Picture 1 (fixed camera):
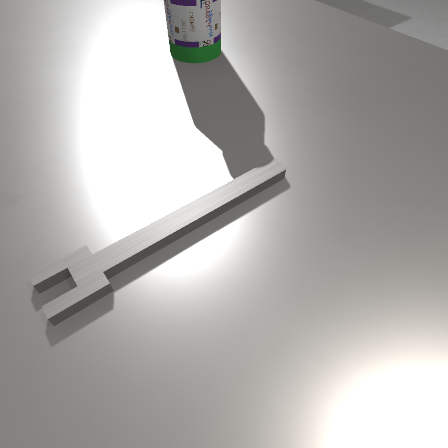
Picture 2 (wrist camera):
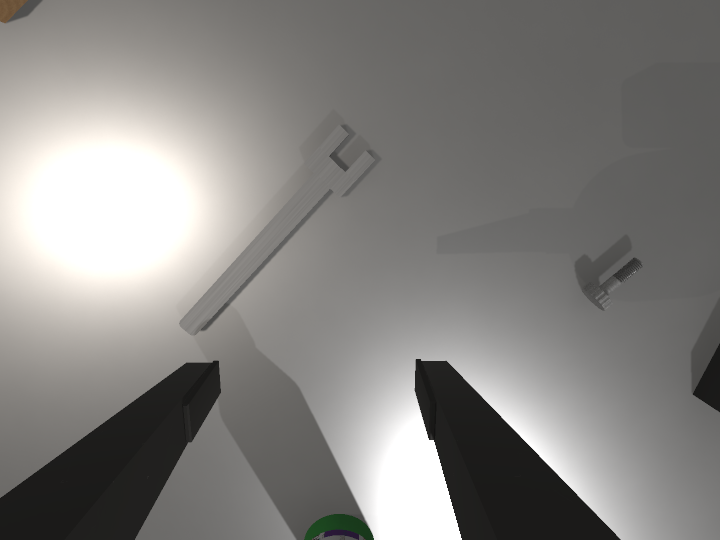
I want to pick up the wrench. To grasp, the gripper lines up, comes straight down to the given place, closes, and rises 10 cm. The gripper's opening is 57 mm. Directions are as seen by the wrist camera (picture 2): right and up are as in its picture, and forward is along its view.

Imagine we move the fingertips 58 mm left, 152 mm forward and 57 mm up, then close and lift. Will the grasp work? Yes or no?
No
